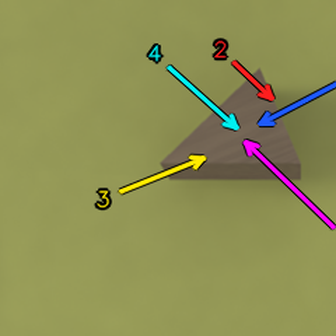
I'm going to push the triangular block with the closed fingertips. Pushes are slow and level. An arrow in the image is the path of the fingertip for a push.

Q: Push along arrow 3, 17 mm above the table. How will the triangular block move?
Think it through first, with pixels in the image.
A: The push goes from (121, 191) to (203, 158).
In the image, it goes mostly right.
The center of mass is at (242, 140).
The push's line passes through the center of mass.
Pushing right, through the center of mass, slides it with almost no turn.
Answer: It slides along with almost no turn.
